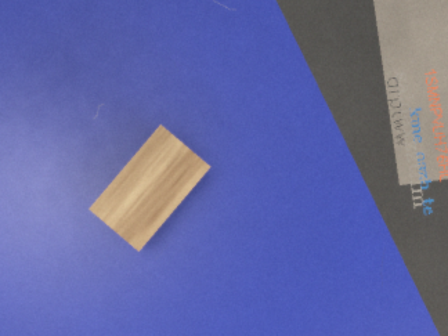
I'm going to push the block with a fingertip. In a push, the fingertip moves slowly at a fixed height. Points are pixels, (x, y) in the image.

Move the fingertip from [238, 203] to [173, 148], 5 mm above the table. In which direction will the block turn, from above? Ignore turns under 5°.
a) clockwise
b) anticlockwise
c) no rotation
b
